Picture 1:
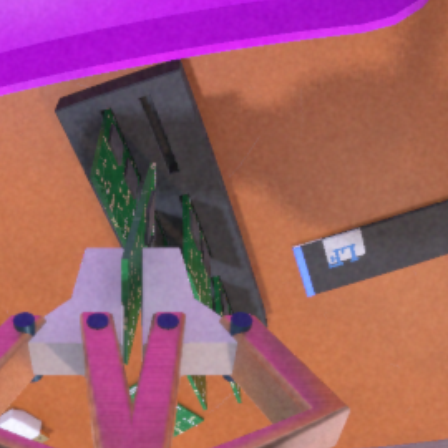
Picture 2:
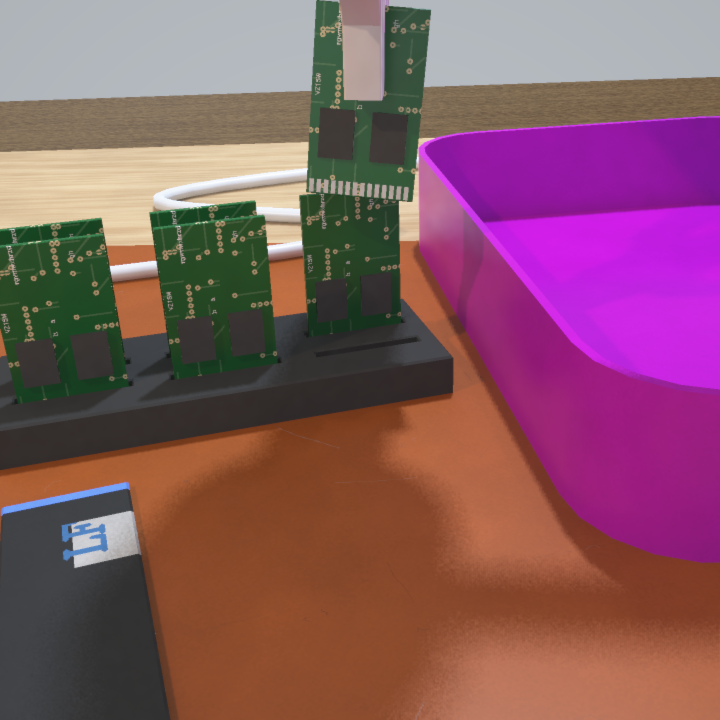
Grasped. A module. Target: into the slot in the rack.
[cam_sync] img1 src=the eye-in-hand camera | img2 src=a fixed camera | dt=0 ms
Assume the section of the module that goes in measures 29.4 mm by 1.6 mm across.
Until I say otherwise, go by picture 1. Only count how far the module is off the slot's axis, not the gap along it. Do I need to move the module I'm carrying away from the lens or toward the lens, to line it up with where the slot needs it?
I need to move it toward the lens.

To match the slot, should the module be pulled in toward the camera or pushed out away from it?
Pulled in

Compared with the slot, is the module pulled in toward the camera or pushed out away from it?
Pushed out

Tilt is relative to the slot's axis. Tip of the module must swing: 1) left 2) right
1

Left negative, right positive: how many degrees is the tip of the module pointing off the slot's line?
5.5°

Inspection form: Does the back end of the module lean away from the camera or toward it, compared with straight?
The back end leans 5.8° toward the camera.

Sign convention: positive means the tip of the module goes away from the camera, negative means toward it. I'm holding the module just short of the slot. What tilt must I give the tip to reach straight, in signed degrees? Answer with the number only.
-5.8

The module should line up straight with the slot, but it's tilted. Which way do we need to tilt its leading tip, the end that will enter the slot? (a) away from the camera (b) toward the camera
b

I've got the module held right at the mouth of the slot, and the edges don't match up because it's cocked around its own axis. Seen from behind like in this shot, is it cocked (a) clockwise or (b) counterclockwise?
a

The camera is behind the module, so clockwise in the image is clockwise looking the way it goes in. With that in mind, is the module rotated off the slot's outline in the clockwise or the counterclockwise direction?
It's rotated off in the clockwise direction.

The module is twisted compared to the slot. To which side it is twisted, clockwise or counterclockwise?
Clockwise

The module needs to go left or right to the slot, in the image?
Right

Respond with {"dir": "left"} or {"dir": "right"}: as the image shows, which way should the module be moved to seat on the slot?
{"dir": "right"}

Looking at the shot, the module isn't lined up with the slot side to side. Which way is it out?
Left
